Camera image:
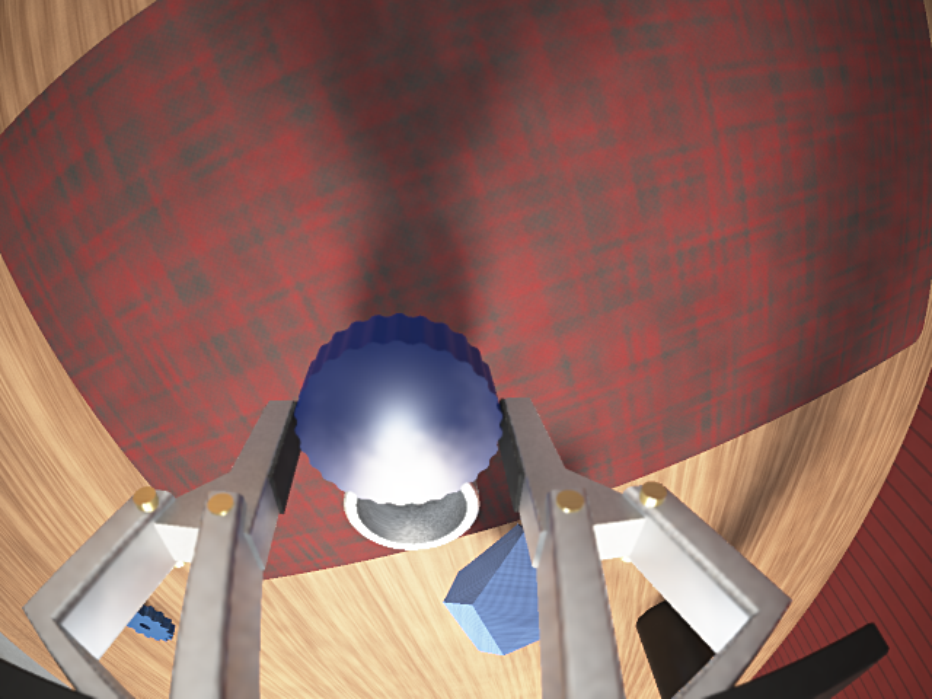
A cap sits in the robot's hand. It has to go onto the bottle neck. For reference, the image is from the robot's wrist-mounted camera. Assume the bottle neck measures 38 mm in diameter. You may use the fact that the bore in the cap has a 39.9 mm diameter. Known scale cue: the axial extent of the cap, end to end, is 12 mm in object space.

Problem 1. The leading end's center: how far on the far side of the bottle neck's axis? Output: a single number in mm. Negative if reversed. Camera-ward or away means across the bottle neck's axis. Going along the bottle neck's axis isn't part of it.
-37
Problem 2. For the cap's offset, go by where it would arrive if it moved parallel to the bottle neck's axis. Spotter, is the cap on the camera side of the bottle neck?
Yes
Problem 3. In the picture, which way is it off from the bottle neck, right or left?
left
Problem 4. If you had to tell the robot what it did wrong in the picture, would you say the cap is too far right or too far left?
I'd say it's too far left.
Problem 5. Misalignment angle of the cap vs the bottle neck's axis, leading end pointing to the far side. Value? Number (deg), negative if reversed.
-1
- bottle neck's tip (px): (411, 510)
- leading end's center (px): (399, 400)
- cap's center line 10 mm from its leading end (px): (398, 428)
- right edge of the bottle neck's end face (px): (476, 509)
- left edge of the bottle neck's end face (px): (346, 508)
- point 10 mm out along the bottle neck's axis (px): (412, 537)
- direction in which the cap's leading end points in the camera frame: [-0.09, -0.48, 0.87]
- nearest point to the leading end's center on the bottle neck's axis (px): (411, 511)
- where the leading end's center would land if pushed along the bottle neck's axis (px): (399, 399)
